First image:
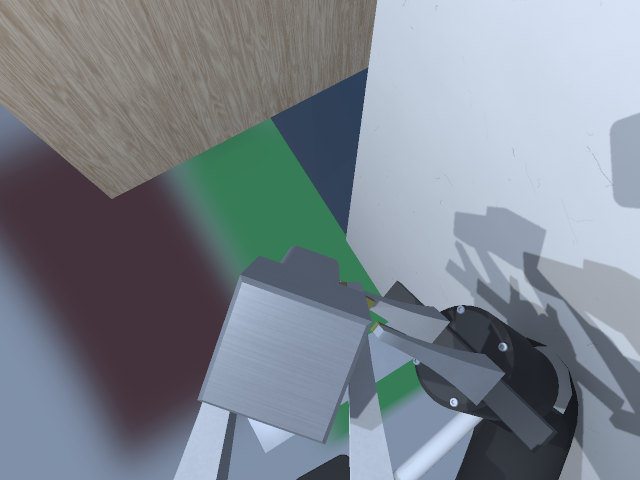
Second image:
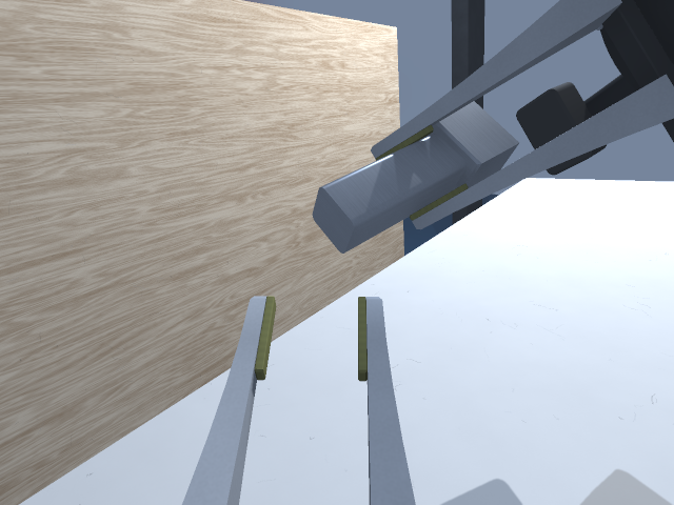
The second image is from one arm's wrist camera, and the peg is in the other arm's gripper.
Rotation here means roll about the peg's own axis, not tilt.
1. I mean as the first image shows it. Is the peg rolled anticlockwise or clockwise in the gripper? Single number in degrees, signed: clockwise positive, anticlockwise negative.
+20

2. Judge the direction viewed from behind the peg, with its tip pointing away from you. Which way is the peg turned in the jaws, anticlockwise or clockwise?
Clockwise

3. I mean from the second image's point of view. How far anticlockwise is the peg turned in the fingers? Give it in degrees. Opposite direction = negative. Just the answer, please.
+20
